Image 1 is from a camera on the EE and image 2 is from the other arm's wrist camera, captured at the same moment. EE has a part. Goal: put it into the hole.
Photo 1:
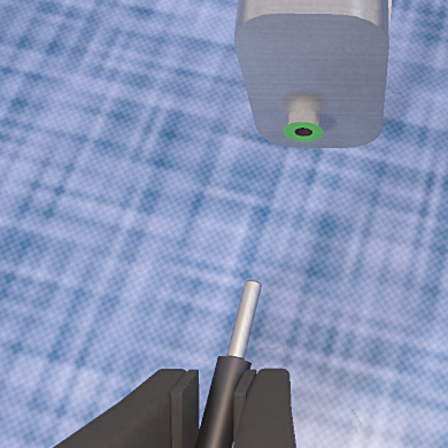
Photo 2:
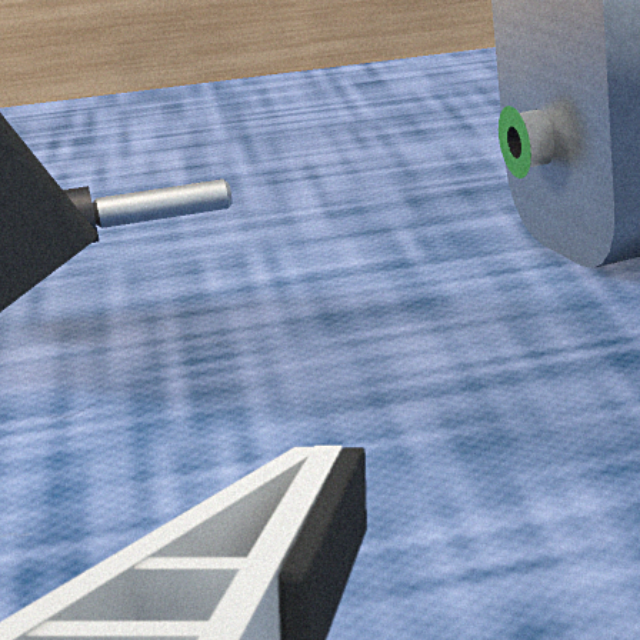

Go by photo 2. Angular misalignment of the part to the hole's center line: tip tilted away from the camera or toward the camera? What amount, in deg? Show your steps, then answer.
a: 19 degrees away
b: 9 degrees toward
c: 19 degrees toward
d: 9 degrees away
Tip at (230, 193)
10 mm back along its center line: (155, 204)
If it were straight, that would be at (157, 207)
The difference has a component of 2.4 px away from the camera
At about 1.54 px/mm, that's 2.4 / 1.54 = 1.6 mm
Its back end leans asin(1.6 / 10) = 9° that way, so its tip points toward the camera
=> b

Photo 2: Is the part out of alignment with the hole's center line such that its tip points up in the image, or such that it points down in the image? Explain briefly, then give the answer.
Tip at (230, 193)
10 mm back along its center line: (155, 204)
If it were straight, that would be at (157, 207)
The difference has a component of 3.5 px up in the image
At about 7.65 px/mm, that's 3.5 / 7.65 = 0.5 mm
Its back end leans asin(0.5 / 10) = 3° that way, so its tip points down in the image
=> Down

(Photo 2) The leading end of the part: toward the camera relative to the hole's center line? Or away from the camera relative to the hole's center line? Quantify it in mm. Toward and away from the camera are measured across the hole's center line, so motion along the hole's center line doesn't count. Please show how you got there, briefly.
Photo 2: tip at (230, 193), hole at (514, 142)
Photo 1: tip at (253, 281), hole at (303, 132)
Let g be the gap along the axis, d the offset away from photo 2's camera, and s the offset downward in photo 2
s ≈ -0.8 mm
In photo 2 it looks 38.9 mm out along the axis: 0.91 g + 0.41 d = 38.9
In photo 1 it looks -9.9 mm across the axis (right is positive): -0.94 d + 0.35 s = -9.9
Solving: g = 38.1 mm, d = 10.2 mm
=> Away, 10.2 mm
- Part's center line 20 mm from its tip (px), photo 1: (232, 369)
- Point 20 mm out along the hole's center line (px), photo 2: (380, 169)
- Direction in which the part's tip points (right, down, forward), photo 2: [0.95, -0.19, 0.25]
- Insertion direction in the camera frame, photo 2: [0.89, -0.25, 0.39]
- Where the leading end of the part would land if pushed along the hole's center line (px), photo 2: (484, 142)
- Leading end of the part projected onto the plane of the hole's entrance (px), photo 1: (263, 135)
